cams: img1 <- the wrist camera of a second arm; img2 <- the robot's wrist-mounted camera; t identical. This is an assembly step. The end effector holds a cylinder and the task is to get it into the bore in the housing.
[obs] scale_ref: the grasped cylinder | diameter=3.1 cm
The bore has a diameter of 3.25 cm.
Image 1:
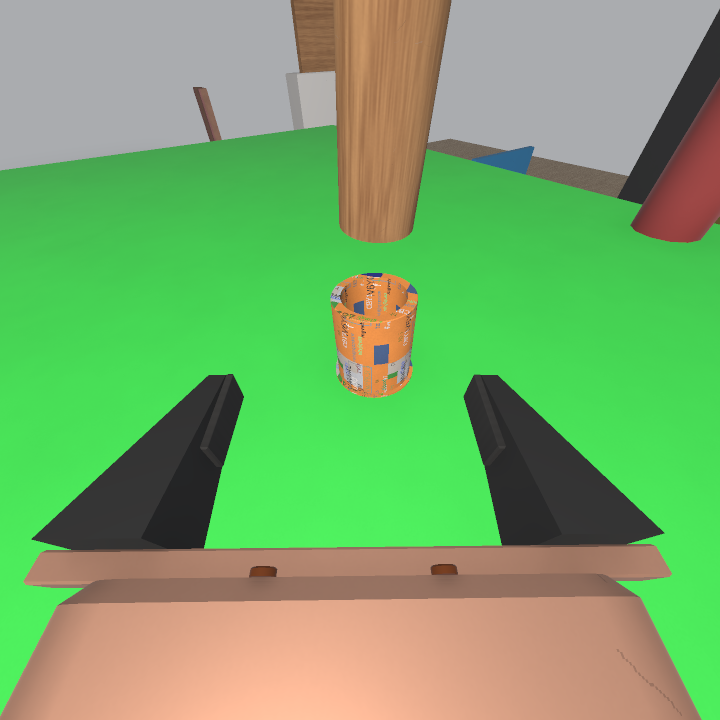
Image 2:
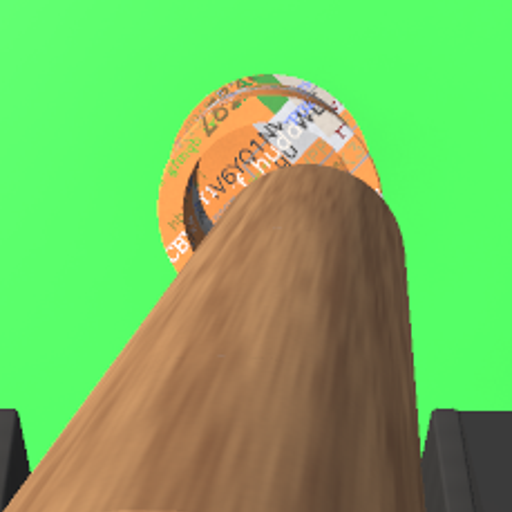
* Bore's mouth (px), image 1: [373, 294]
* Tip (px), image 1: [376, 224]
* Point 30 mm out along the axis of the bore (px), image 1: [374, 231]
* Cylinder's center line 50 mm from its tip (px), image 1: [388, 52]
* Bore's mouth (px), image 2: [270, 211]
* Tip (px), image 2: [308, 260]
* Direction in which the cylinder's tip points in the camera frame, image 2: [0.11, -0.29, 0.95]
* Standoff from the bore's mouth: 30.3 mm
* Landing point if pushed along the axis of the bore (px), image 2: [302, 230]
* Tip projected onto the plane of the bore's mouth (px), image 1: [375, 286]
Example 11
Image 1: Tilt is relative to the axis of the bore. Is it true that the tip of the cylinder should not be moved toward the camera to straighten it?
No
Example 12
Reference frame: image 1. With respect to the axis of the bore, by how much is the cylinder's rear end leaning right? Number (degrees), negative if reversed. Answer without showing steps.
3.7
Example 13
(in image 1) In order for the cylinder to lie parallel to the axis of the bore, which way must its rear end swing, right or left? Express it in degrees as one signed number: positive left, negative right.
3.7
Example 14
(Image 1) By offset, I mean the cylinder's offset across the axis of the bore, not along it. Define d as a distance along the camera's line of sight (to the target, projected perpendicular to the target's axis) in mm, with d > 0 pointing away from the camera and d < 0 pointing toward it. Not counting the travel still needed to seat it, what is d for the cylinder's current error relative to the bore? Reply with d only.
6.9
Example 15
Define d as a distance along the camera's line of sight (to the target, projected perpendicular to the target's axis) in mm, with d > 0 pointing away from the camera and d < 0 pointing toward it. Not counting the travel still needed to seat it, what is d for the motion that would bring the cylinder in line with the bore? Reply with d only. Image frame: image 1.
-6.9
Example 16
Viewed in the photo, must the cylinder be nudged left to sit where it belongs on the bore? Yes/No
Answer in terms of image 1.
Yes
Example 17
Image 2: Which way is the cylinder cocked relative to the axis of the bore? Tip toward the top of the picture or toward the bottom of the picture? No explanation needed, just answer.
Up
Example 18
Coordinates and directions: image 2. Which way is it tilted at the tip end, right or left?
right
